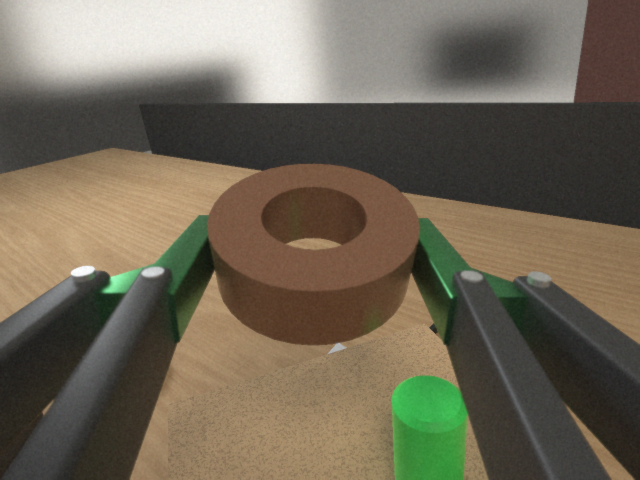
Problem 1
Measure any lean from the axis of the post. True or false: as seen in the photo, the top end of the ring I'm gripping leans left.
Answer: False

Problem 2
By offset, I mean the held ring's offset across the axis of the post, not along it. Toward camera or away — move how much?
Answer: 16.3 mm toward the camera.

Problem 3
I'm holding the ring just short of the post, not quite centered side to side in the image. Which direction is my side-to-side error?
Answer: Leftward.

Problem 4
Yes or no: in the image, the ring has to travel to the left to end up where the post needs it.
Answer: No

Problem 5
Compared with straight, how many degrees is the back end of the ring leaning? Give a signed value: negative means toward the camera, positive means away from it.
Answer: -14°
